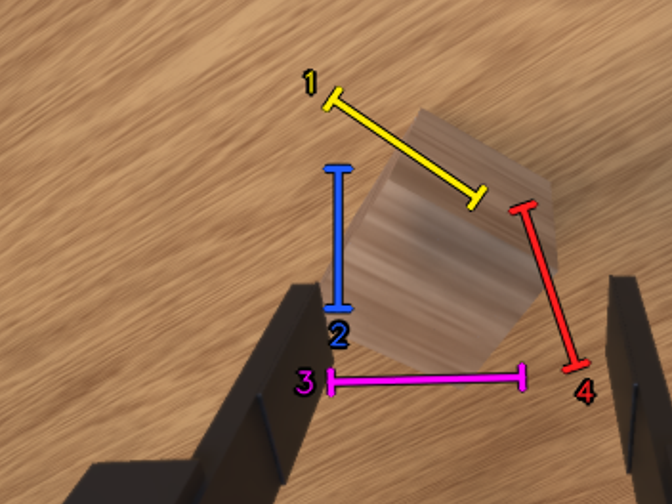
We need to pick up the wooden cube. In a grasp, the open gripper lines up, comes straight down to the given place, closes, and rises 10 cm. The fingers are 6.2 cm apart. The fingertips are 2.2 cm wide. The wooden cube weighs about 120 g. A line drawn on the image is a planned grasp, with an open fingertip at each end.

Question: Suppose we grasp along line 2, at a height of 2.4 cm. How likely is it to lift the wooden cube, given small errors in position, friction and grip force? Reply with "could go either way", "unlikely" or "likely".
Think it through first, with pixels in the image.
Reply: Open fingertips: (338, 308) and (338, 168)
Way in: clear.
The fingers overlap it by 3.6 cm from their tips.
They meet a corner or a slope.
That's too steep for friction to hold.
Answer: unlikely
